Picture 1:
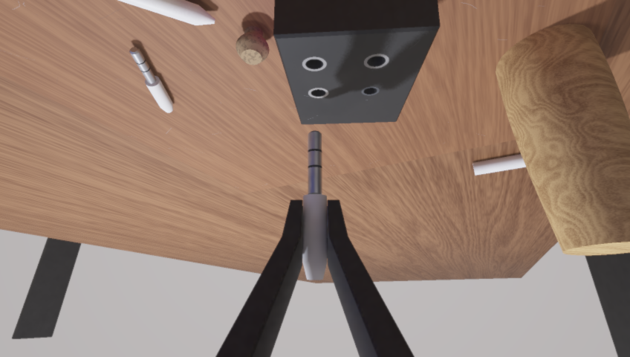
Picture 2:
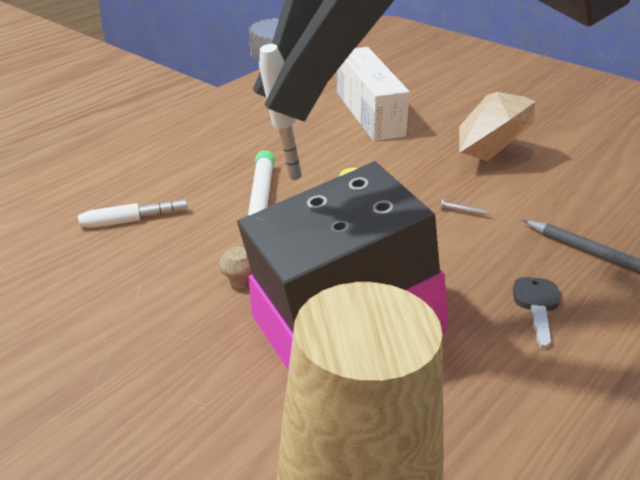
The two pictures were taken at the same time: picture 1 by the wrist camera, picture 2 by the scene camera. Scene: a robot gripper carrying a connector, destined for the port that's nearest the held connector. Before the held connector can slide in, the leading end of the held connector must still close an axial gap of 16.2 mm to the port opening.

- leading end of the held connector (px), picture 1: (314, 132)
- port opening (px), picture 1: (318, 93)
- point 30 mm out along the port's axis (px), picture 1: (318, 156)
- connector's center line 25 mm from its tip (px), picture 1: (314, 185)
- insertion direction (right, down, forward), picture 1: [0.00, -0.98, 0.22]
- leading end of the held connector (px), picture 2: (295, 177)
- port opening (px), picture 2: (316, 201)
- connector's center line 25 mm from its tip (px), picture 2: (286, 131)
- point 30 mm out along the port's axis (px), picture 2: (306, 149)
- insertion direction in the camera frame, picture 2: [0.16, 0.76, 0.63]
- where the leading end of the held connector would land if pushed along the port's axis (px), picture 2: (301, 205)
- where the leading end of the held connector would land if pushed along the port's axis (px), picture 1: (314, 100)

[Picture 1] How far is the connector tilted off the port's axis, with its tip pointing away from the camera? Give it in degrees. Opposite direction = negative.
0

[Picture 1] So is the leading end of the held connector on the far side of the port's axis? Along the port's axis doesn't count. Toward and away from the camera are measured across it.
yes

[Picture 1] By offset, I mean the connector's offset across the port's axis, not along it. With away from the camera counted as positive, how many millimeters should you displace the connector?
-7 mm

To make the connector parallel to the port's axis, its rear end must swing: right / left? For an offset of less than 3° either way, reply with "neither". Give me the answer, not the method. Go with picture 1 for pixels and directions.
neither
